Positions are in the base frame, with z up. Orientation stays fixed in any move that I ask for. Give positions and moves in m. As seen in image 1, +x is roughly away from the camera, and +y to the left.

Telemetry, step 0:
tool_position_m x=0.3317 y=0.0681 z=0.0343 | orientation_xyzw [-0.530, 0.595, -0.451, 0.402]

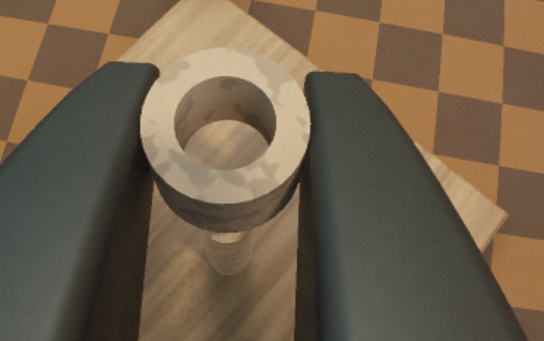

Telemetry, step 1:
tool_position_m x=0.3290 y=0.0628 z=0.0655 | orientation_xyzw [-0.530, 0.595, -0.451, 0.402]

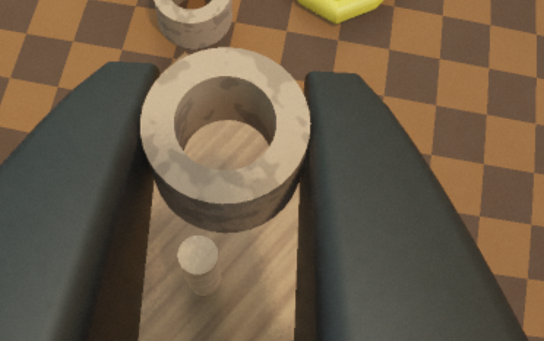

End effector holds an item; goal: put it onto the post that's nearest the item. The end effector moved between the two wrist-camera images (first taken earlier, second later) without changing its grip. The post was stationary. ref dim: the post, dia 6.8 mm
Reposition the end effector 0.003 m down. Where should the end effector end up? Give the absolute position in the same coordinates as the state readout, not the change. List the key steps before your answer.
Now at x=0.3290 y=0.0628 z=0.0655
Move by x=0.0000 y=0.0000 z=-0.0030
x: 0.3290 + 0.0000 = 0.3290
y: 0.0628 + 0.0000 = 0.0628
z: 0.0655 - 0.0030 = 0.0625
Answer: x=0.3290 y=0.0628 z=0.0625

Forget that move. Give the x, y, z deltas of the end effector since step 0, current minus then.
x=-0.0027 y=-0.0053 z=0.0312
